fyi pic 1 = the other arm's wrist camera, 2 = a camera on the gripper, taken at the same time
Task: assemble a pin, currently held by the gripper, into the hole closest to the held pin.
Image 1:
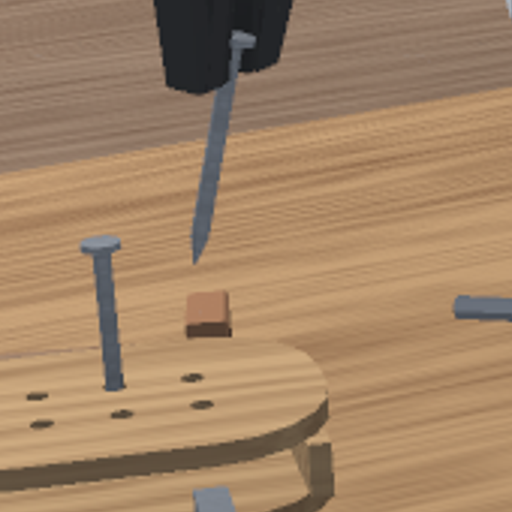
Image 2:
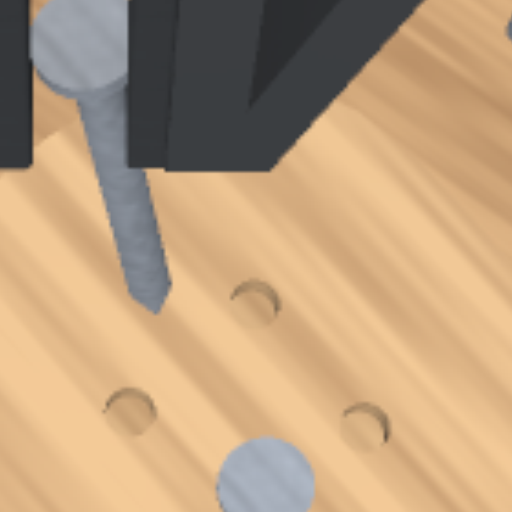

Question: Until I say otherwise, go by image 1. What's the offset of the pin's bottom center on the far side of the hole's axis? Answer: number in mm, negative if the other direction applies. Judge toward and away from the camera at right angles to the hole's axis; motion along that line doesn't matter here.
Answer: -2
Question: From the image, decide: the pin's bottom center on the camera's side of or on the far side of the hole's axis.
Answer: camera's side
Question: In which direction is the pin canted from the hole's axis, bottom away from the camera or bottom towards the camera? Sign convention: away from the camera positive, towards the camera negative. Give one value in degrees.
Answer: 0
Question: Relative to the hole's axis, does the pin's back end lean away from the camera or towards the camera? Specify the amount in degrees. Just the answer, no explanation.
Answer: 0°
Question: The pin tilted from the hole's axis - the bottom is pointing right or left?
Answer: left
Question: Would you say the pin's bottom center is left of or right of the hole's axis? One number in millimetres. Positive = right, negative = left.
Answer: 2
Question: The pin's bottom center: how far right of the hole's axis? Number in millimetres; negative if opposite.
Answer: 2
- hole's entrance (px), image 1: (192, 378)
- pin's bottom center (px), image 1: (194, 263)
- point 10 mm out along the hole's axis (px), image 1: (186, 307)
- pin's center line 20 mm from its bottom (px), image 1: (220, 116)
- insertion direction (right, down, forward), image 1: [0.10, 0.95, 0.31]
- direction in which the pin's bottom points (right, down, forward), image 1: [-0.15, 0.94, 0.31]
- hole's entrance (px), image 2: (130, 412)
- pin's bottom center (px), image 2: (156, 311)
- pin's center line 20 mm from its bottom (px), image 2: (114, 146)
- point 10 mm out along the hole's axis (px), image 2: (135, 381)
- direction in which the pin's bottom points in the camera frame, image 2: [0.17, 0.29, 0.94]
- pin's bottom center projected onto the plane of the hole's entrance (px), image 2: (145, 369)
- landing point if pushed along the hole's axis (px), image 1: (205, 383)
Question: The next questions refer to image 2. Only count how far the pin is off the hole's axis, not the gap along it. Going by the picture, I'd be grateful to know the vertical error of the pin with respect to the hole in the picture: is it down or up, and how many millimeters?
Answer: Up, 3 mm
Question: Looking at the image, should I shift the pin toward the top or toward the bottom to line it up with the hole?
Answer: Shift it toward the bottom of the image.
